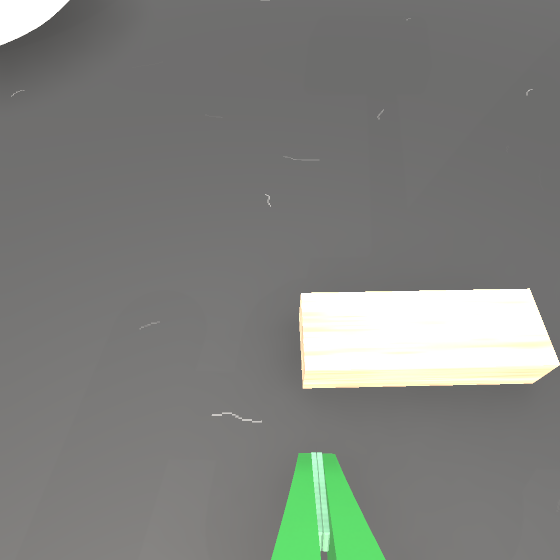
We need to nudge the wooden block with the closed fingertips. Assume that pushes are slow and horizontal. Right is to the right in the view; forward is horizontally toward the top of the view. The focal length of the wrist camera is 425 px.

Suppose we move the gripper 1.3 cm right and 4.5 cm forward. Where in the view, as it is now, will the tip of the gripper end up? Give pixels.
(348, 322)

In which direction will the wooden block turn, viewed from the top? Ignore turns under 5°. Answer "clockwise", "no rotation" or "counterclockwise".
clockwise
